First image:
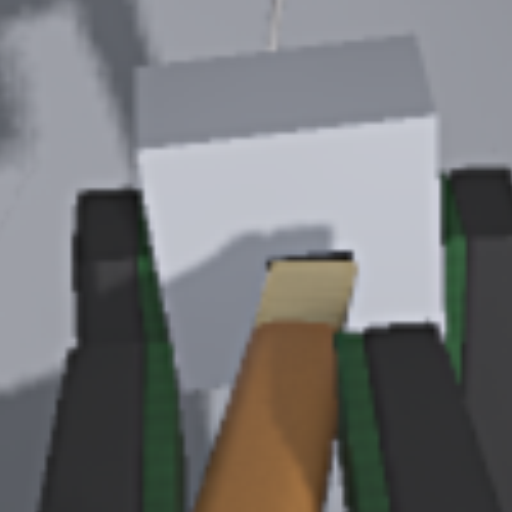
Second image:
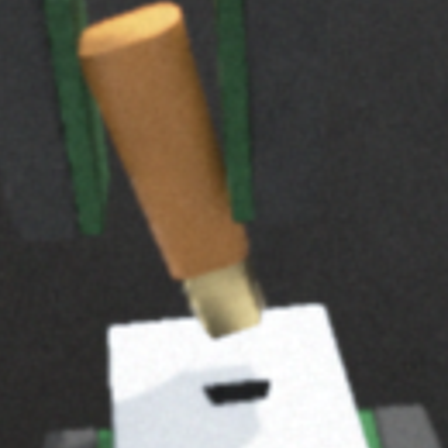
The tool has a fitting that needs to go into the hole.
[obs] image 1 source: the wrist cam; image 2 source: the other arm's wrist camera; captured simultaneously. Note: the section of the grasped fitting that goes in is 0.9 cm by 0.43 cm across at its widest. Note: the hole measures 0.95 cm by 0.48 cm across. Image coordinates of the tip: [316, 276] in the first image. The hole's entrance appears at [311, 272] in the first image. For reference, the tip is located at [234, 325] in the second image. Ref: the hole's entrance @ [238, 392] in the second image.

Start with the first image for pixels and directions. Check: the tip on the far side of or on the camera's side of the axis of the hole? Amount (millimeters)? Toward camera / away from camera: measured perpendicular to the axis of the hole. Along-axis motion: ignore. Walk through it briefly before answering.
The first image: tip at [316, 276], hole at [311, 272]
The second image: tip at [234, 325], hole at [238, 392]
Let g be the gap along the axis, d the offset away from the first image's camera, and s the offset to the right in the first image
s ≈ 0.5 mm
In the first image it looks 0.5 mm out along the axis: 0.61 g + 0.79 d = 0.5
In the second image it looks 8.5 mm out along the axis: 0.77 g - 0.63 d + 0.06 s = 8.5
Solving: g = 7.1 mm, d = -4.8 mm
Answer: camera's side, 4.8 mm
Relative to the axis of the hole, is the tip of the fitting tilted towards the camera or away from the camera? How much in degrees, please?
0 degrees
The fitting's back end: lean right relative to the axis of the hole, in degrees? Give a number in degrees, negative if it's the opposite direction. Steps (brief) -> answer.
Tip at [316, 276]
30 mm back along its center line: [263, 493]
If it were straight, that would be at [343, 488]
The difference has a component of 80.4 px left
At about 11.57 px/mm, that's 80.4 / 11.57 = 6.9 mm
Its back end leans asin(6.9 / 30) = 13° that way, so its tip points right
Answer: -13
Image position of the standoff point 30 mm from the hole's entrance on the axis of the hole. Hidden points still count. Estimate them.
[335, 470]
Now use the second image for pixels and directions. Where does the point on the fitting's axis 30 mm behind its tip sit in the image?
[157, 115]
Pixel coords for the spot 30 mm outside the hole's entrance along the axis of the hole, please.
[224, 181]
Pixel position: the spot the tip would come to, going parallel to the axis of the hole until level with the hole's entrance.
[237, 369]
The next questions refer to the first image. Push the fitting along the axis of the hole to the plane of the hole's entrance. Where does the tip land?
[311, 235]
